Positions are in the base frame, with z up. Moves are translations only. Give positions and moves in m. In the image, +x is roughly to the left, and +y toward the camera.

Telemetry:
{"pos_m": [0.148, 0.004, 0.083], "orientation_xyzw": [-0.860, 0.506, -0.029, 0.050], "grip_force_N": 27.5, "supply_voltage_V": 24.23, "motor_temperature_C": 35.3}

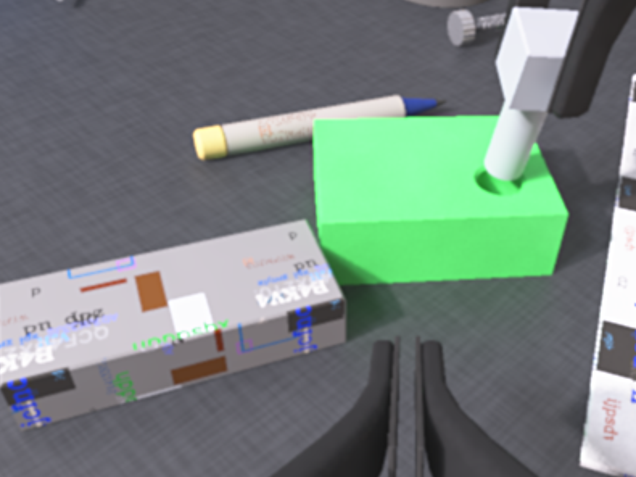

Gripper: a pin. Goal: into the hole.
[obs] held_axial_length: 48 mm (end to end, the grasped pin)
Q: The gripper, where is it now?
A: [0.148, 0.004, 0.083]

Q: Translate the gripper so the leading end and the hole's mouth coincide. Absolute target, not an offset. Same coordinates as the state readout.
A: [0.149, 0.006, 0.079]

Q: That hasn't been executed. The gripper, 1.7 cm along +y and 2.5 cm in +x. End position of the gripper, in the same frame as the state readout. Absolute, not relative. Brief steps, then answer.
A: Now at [0.148, 0.004, 0.083]
Move by [0.025, 0.017, 0.000]
x: 0.148 + 0.025 = 0.173
y: 0.004 + 0.017 = 0.021
z: 0.083 + 0.000 = 0.083
Answer: [0.173, 0.021, 0.083]
